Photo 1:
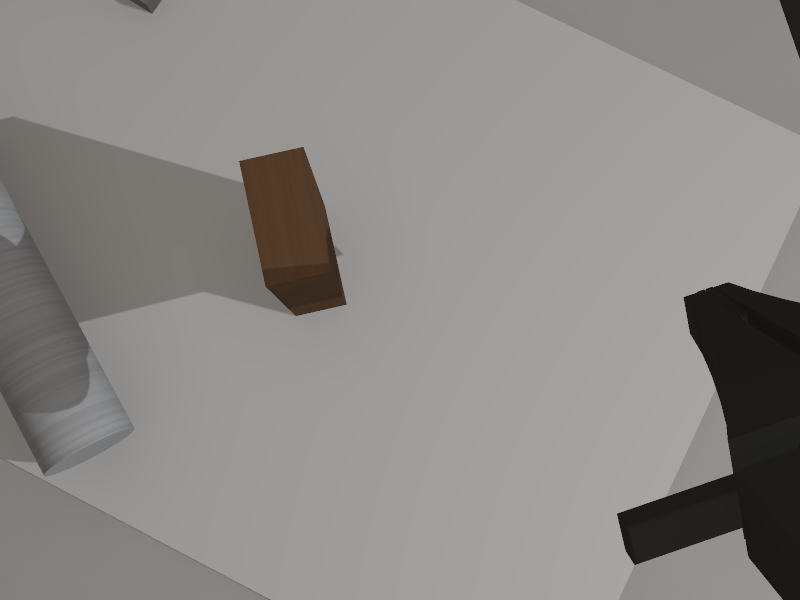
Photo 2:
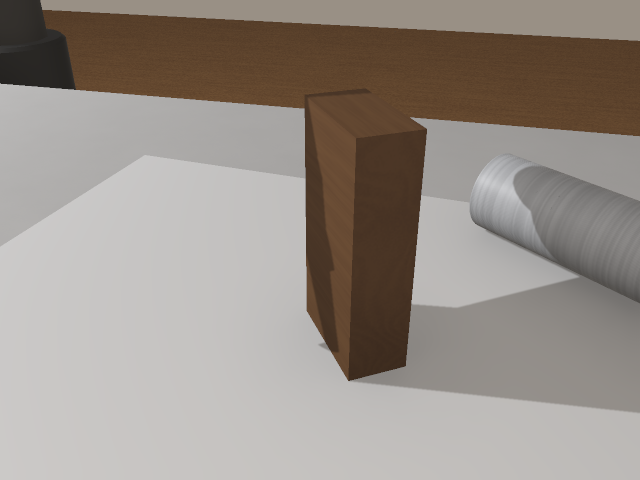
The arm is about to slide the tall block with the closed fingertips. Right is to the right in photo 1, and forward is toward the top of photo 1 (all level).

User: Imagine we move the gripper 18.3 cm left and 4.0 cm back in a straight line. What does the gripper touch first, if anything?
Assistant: Nothing
